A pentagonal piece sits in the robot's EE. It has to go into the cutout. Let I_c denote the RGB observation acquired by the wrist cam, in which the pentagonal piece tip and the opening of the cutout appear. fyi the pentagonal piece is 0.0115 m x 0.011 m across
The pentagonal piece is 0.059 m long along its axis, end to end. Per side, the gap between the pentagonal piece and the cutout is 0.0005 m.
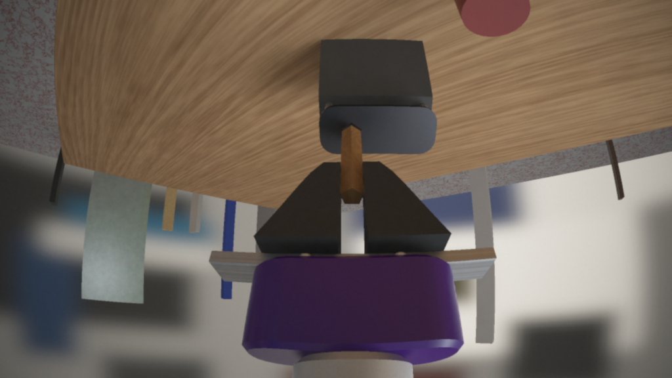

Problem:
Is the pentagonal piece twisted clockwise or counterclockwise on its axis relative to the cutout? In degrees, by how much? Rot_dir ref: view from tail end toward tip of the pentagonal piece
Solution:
counterclockwise, 1 deg
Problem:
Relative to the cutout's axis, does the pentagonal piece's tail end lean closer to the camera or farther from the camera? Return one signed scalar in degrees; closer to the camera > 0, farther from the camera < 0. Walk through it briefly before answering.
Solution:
If it were straight, the pentagonal piece would be seen about 22° from end-on
It's seen about 30° from end-on
Its tail end leans 30 - 22 = 8° farther from the camera, so its tip points closer to the camera
Answer: -8
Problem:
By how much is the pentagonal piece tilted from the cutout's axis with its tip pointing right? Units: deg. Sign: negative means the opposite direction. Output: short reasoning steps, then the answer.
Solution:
Tip at (351, 133)
50 mm back along its center line: (351, 185)
If it were straight, that would be at (352, 172)
The difference has a component of 0.7 px left
At about 2.07 px/mm, that's 0.7 / 2.07 = 0.3 mm
Its tail end leans asin(0.3 / 50) = 0° that way
Answer: 0
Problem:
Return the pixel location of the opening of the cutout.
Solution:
(351, 132)
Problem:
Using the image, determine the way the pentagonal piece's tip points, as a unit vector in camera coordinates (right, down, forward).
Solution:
[0.04, -0.65, 0.76]
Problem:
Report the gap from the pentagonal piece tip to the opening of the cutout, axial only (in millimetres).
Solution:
2.0 mm
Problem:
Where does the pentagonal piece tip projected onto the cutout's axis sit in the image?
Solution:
(351, 133)
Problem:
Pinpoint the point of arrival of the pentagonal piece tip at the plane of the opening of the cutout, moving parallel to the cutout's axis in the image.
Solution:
(351, 132)
